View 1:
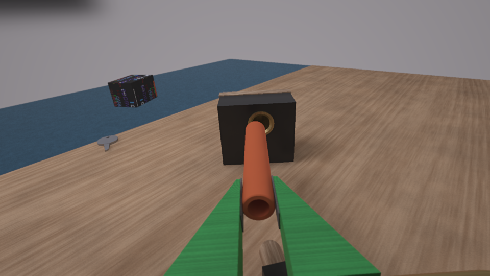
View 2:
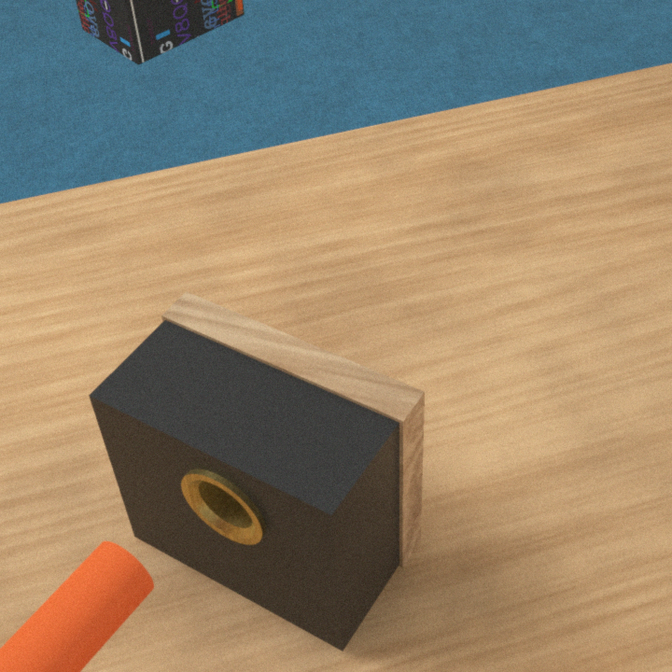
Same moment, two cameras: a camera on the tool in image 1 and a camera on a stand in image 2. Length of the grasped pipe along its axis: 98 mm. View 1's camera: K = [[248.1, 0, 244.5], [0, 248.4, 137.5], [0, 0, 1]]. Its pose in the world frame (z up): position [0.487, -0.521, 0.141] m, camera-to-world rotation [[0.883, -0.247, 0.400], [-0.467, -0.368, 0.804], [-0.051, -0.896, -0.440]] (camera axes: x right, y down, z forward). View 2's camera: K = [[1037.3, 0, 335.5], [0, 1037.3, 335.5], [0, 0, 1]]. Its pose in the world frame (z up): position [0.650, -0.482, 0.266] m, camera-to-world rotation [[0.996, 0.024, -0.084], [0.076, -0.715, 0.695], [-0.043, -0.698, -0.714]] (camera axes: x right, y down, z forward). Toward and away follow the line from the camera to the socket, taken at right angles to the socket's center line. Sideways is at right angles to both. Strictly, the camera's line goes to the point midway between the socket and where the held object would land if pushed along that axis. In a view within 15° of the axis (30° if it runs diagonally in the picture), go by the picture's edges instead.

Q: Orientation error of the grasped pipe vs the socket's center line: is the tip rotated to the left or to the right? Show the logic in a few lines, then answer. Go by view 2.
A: Tip at (127, 566)
20 mm back along its center line: (68, 630)
If it were straight, that would be at (70, 632)
The difference has a component of 3.3 px to the left
At about 4.41 px/mm, that's 3.3 / 4.41 = 0.7 mm
Its rear end leans asin(0.7 / 20) = 2° that way, so its tip points to the right
So: Right
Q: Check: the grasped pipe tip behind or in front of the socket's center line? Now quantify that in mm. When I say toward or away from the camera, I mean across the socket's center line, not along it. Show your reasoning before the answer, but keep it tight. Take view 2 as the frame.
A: View 2: tip at (127, 566), socket at (221, 509)
View 1: tip at (255, 130), socket at (261, 124)
Let g be the gap along the axis, d the offset away from view 2's camera, and s the offset to the right in view 2
s ≈ -8.9 mm
In view 2 it looks 24.1 mm out along the axis: 0.91 g + 0.41 d + 0.01 s = 24.1
In view 1 it looks -5.7 mm across the axis (right is positive): -0.59 d + 0.81 s = -5.7
Solving: g = 27.7 mm, d = -2.6 mm
So: 2.6 mm in front
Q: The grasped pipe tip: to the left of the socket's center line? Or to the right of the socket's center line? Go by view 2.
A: Left
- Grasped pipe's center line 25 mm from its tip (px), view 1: (255, 143)
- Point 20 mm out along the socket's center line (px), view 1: (262, 132)
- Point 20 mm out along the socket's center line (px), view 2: (172, 569)
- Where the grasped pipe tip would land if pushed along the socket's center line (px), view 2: (196, 484)
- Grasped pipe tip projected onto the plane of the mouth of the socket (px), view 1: (253, 118)
